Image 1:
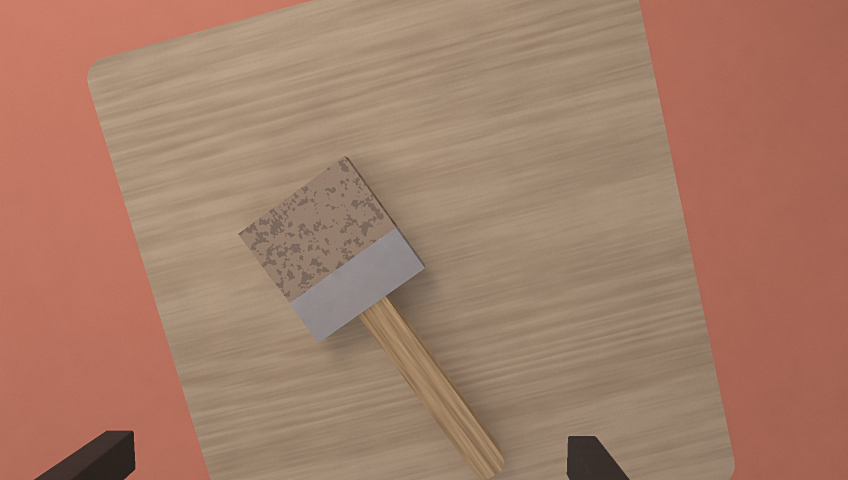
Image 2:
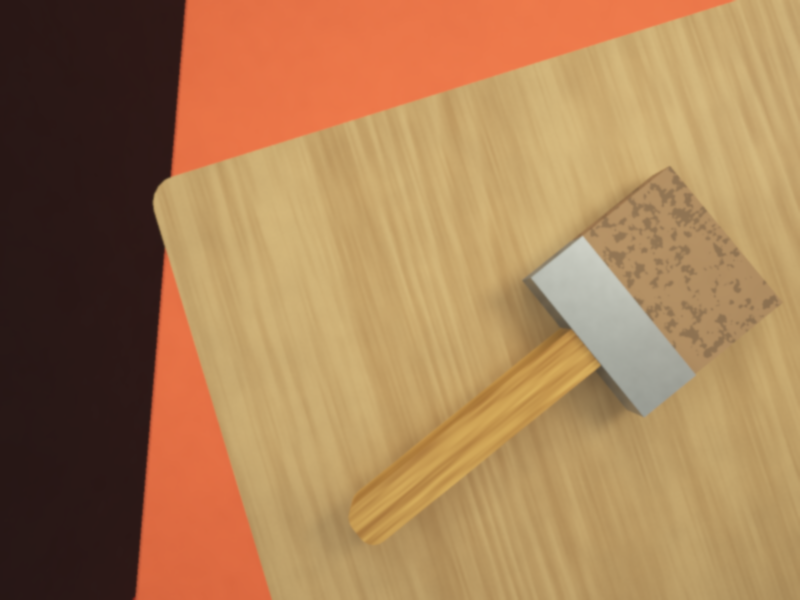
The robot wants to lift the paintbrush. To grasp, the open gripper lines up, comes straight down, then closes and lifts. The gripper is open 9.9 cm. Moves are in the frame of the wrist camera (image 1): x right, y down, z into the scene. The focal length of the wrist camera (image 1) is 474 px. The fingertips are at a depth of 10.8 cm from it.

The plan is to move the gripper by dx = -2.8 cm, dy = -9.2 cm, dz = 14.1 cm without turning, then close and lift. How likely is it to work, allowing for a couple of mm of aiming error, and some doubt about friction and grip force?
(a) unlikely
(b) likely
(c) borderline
a
